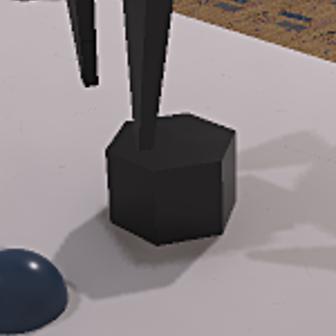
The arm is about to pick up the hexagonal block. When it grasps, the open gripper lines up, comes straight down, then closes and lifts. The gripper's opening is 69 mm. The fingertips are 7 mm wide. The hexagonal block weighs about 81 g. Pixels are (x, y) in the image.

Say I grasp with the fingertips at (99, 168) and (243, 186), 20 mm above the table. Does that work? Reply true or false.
true
